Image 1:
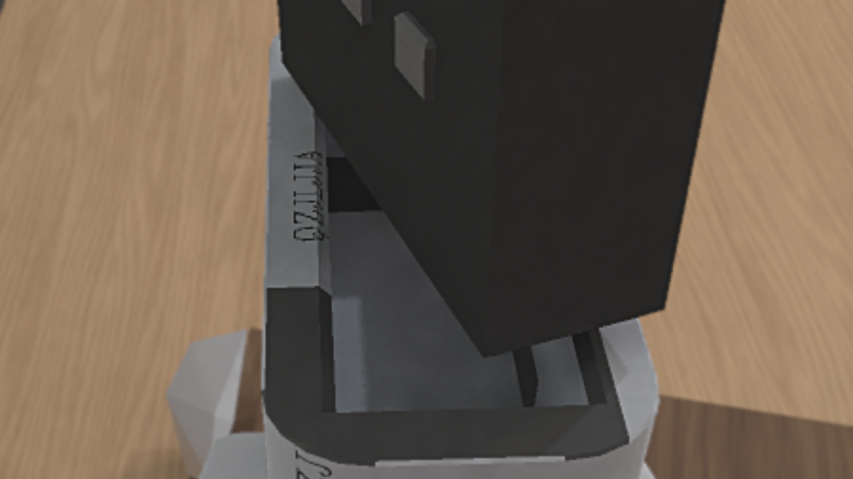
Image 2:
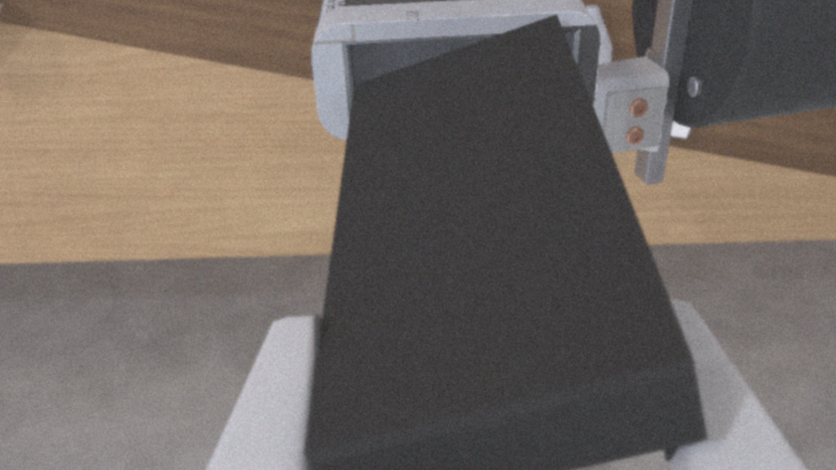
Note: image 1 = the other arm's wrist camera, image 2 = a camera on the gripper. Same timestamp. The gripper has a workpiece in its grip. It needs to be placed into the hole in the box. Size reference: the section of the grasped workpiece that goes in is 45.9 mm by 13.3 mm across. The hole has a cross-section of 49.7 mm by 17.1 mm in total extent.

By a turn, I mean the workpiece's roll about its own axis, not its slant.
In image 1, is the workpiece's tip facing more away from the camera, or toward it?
Away
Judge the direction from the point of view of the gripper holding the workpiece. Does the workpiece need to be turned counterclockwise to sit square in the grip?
No
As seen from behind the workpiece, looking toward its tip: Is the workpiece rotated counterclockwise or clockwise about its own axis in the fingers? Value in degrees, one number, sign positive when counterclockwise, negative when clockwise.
17.3
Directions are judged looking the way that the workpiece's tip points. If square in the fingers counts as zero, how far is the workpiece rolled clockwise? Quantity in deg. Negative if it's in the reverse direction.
-17.3
